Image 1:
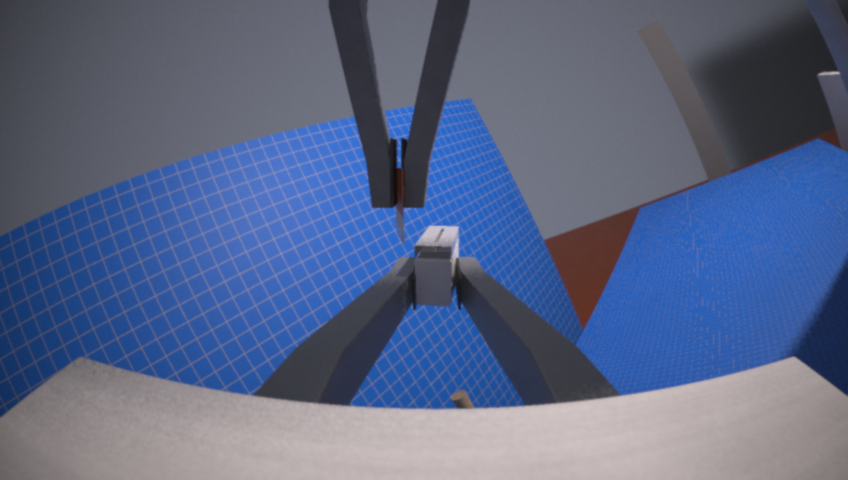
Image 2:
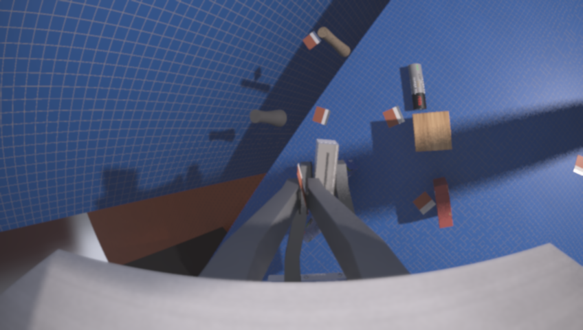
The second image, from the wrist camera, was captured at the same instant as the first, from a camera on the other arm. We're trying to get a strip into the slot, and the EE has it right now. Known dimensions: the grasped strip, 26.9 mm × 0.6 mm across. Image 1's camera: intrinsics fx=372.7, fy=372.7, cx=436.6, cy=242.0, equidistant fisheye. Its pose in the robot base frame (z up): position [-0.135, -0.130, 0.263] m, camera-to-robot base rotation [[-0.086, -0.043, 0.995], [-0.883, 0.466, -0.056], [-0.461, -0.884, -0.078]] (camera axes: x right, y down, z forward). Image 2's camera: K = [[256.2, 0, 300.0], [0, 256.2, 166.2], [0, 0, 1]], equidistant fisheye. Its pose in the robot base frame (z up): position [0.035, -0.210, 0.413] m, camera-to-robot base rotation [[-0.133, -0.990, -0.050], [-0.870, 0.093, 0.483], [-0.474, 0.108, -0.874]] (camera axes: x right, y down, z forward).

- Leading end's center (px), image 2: (302, 181)
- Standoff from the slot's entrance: 0.2 mm
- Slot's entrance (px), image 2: (326, 173)
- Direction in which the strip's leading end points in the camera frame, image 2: [0.01, -0.23, 0.97]
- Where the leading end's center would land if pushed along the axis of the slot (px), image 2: (302, 181)
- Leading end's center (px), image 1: (399, 236)
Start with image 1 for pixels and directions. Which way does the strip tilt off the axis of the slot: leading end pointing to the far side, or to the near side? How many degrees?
0°
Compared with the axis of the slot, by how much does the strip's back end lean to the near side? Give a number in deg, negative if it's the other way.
0
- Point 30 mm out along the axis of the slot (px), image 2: (330, 186)
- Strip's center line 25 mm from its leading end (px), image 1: (399, 174)
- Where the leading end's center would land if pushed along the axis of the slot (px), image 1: (399, 237)
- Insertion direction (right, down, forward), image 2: [0.01, -0.23, 0.97]
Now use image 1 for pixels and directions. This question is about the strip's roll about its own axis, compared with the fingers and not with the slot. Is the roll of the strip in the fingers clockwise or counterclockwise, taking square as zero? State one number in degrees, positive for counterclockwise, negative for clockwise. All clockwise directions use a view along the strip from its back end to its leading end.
+13
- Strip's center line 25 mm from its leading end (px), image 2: (303, 193)
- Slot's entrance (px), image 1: (439, 234)
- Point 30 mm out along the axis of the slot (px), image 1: (439, 162)
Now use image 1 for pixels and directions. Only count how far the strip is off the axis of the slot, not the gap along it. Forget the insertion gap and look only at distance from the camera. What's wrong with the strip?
Too close to the camera.
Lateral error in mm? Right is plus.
-16.2 mm
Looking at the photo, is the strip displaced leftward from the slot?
Yes
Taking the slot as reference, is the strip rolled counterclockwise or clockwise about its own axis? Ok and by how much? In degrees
Counterclockwise, 18°
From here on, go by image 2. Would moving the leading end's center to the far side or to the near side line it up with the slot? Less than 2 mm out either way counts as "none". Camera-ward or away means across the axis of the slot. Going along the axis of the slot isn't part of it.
Near side
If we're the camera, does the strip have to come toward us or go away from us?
toward us
